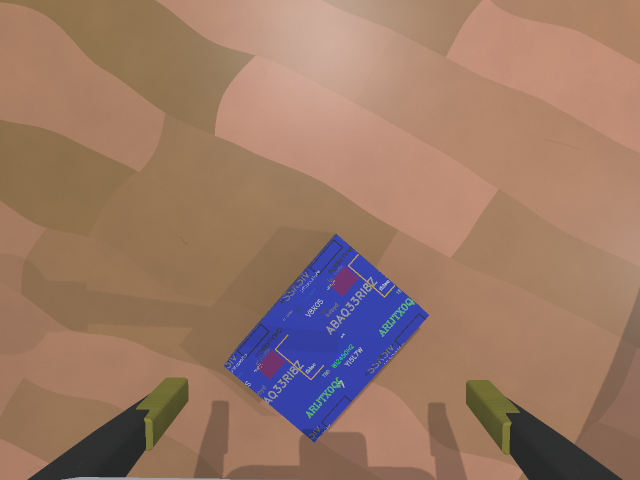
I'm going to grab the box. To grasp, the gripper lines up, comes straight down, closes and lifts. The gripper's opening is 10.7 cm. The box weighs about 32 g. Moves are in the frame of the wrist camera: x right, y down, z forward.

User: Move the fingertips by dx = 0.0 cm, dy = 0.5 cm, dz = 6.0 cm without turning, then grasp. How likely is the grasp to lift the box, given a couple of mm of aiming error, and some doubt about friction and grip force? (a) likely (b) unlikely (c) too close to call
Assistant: c
